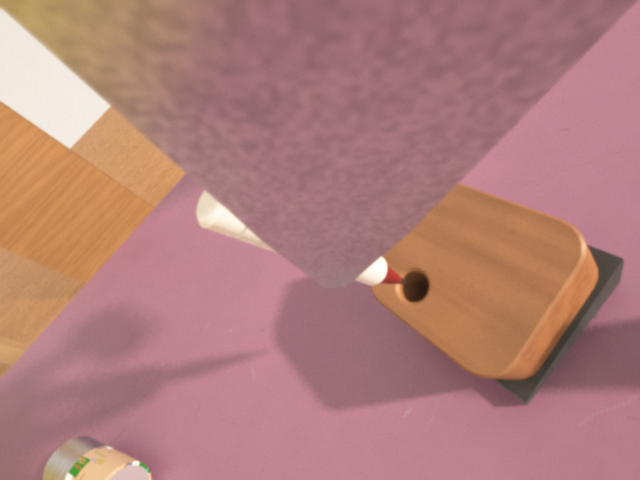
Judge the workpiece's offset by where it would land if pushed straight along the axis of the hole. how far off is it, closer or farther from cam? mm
closer, 1.0 mm
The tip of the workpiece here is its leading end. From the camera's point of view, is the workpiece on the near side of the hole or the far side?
The near side.
